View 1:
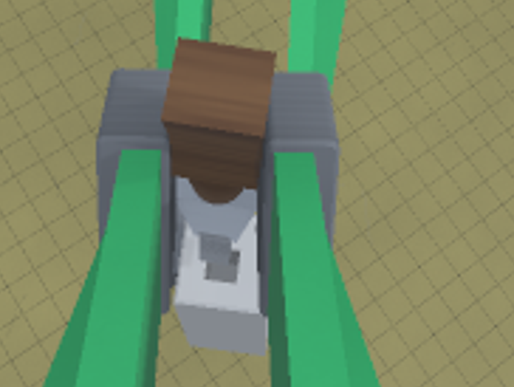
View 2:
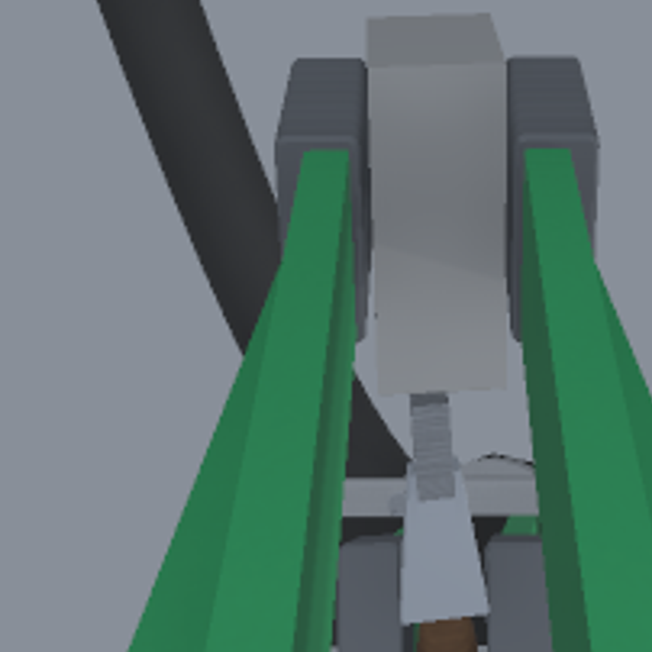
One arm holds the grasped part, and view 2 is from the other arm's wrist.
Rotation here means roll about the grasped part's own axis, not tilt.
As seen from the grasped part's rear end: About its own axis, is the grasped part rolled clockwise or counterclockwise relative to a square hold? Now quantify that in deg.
8.5 degrees clockwise

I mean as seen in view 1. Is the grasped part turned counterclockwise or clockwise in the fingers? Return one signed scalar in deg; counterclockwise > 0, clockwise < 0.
-8.5
